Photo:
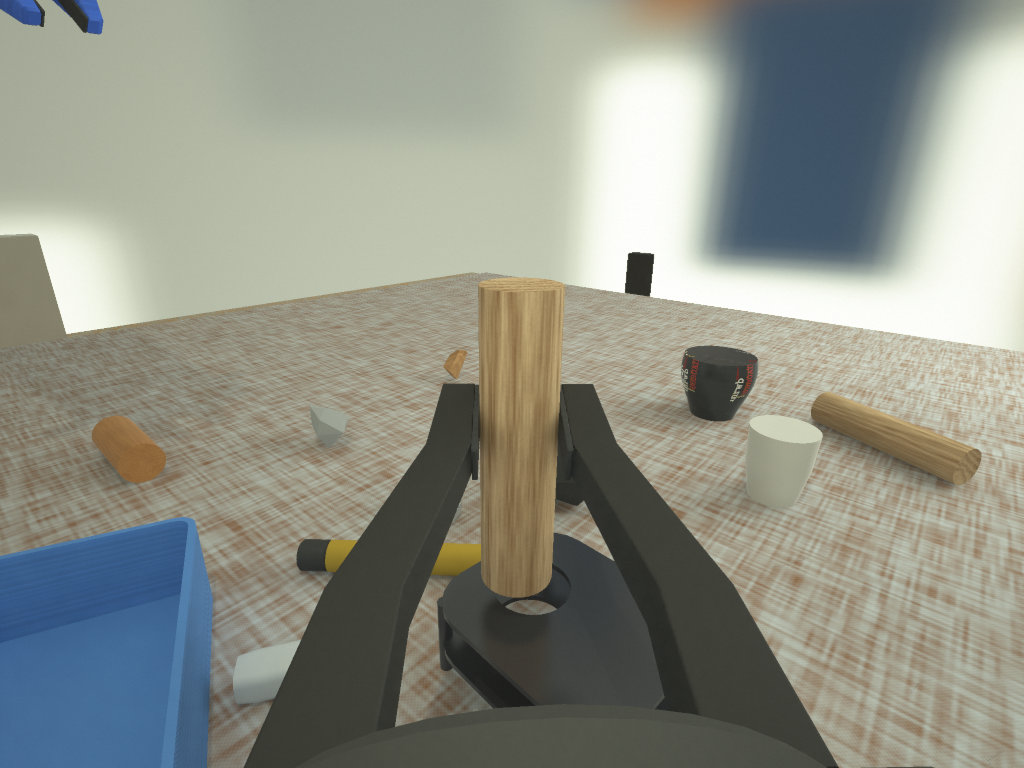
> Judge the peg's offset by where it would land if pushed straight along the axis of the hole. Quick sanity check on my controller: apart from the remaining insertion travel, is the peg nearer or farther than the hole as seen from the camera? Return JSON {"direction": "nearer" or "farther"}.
{"direction": "nearer"}

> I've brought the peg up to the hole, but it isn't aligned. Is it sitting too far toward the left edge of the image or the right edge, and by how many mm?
The left edge, 5.3 mm

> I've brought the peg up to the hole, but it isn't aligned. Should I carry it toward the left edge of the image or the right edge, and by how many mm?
The right edge, 5.3 mm

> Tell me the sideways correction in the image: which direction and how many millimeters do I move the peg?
Right, 5.3 mm
